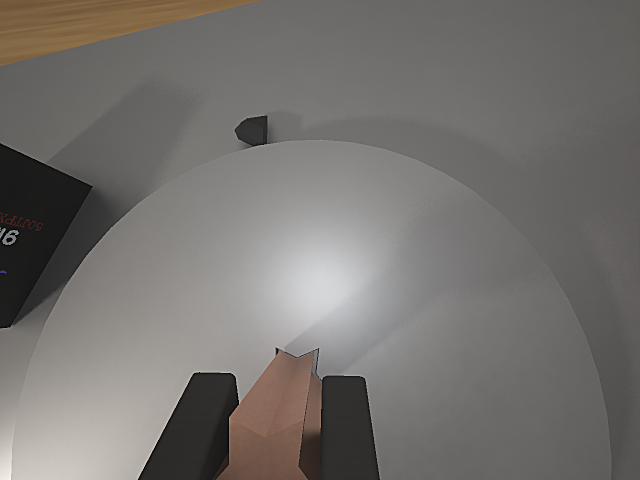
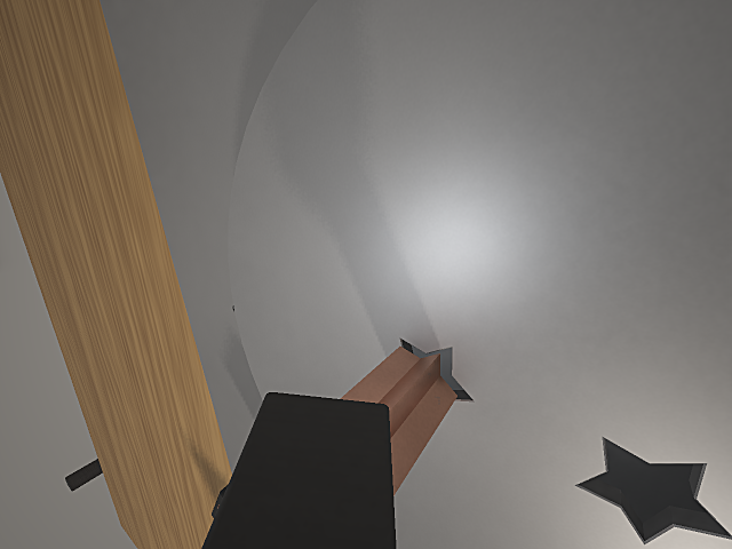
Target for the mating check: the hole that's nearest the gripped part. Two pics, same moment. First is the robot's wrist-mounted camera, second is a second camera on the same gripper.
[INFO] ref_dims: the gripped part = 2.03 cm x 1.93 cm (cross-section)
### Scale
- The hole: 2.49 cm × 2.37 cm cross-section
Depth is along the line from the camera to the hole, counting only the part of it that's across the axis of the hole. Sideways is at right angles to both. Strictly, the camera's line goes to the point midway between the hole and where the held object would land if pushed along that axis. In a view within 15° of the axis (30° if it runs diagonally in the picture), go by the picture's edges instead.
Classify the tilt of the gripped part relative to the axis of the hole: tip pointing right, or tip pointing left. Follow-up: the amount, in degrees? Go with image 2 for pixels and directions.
0°

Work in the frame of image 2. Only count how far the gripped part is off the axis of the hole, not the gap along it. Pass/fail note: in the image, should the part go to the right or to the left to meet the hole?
To the right

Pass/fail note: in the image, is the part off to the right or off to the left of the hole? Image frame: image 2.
Off to the left

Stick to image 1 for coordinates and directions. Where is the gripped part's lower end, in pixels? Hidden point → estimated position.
[296, 376]

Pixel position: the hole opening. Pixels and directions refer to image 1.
[296, 379]

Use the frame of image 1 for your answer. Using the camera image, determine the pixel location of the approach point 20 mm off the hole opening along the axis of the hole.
[289, 400]

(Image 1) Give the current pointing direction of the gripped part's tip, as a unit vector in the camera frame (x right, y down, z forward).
[-0.01, 0.20, 0.98]

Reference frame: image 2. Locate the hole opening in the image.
[428, 377]

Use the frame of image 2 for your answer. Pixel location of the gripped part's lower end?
[422, 377]

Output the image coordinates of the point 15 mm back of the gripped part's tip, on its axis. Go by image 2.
[396, 407]

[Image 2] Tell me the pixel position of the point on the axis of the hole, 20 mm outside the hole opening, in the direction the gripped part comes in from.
[392, 420]

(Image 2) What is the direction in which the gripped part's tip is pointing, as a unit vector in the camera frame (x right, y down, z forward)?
[0.56, -0.25, 0.79]

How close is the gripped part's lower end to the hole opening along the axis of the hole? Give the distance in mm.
1 mm

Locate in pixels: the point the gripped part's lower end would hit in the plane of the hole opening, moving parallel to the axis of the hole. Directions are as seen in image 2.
[424, 375]

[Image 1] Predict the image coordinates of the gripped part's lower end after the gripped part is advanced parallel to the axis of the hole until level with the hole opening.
[296, 375]
